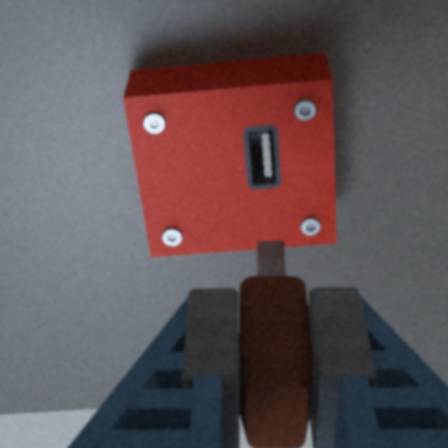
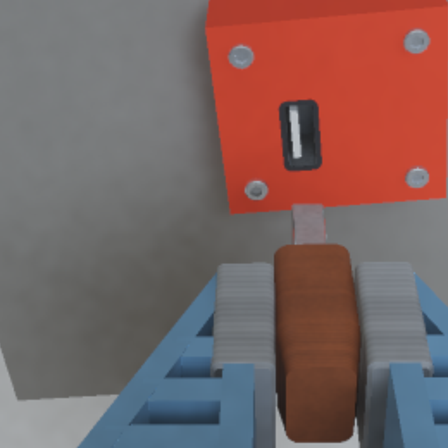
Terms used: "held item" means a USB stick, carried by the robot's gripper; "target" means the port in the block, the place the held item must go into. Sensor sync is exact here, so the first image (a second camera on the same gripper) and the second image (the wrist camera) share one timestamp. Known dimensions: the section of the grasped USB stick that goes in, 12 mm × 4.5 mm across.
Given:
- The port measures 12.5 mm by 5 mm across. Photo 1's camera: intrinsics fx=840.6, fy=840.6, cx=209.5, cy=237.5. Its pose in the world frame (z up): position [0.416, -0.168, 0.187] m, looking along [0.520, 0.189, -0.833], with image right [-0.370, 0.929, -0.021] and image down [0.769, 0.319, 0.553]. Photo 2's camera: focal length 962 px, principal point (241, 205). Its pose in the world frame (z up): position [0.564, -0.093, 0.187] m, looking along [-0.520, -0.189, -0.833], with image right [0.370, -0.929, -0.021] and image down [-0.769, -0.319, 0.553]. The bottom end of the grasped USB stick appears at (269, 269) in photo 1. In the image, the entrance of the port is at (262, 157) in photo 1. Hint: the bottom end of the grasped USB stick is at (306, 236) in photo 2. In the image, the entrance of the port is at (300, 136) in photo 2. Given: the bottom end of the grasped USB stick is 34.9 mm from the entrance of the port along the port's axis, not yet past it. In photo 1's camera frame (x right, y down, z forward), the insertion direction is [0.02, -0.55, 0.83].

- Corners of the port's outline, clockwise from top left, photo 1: (247, 131), (272, 129), (276, 183), (252, 185)
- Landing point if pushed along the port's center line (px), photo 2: (299, 123)

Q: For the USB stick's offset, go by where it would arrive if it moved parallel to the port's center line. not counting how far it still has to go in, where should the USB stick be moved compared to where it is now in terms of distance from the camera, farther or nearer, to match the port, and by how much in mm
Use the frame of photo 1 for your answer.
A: nearer, 2.7 mm

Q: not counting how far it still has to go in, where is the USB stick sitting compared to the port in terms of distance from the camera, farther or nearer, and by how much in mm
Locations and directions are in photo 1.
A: farther, 2.7 mm
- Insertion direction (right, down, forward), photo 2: [0.02, -0.55, 0.83]

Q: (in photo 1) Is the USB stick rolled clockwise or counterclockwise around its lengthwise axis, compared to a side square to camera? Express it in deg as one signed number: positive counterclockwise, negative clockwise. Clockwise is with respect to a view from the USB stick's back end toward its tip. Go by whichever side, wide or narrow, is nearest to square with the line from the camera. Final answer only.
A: -3
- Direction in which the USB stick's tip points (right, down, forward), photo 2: [0.01, -0.55, 0.83]
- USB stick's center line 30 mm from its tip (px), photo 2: (318, 379)
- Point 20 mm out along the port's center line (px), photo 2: (304, 197)

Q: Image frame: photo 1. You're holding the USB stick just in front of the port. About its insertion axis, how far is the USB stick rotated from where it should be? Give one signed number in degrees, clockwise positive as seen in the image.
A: +5°

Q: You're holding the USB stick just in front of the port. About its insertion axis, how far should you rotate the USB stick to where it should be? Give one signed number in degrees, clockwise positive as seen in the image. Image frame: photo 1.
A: -5°

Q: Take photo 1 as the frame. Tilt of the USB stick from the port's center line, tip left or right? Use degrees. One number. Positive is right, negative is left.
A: 1
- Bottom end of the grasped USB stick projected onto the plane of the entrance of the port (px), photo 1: (263, 169)

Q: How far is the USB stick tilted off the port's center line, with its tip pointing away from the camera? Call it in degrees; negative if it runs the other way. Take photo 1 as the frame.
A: 0
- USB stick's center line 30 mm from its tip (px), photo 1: (275, 394)
